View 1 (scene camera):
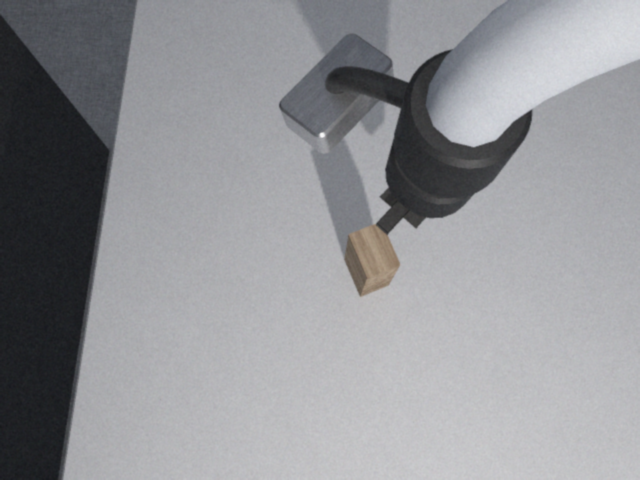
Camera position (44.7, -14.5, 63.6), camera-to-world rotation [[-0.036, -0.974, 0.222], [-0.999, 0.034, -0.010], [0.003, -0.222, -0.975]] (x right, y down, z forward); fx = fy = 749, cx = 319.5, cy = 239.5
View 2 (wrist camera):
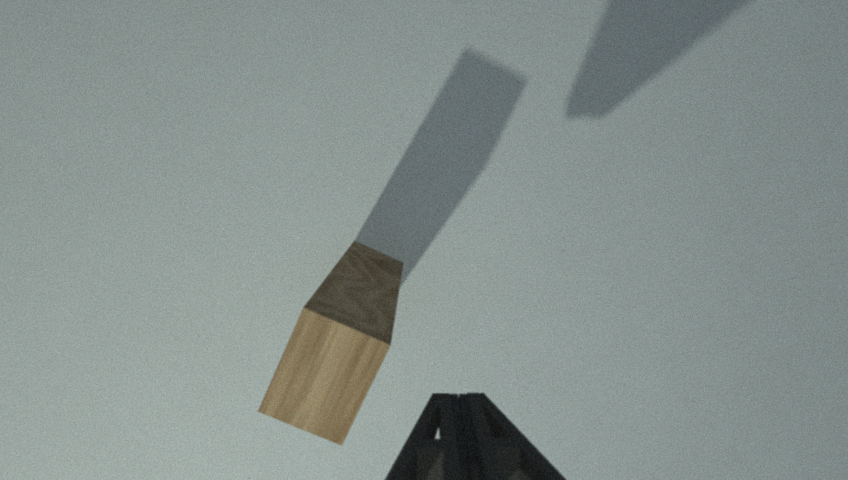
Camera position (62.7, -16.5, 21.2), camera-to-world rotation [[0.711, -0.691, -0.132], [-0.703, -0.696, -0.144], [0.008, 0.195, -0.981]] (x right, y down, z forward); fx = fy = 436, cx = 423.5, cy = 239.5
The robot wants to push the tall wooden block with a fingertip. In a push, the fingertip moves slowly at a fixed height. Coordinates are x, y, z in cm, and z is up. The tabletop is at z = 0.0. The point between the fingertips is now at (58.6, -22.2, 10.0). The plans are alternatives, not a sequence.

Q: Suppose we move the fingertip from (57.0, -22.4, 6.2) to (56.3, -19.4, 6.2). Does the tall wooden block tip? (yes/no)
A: yes

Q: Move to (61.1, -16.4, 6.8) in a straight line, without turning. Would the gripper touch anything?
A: No.
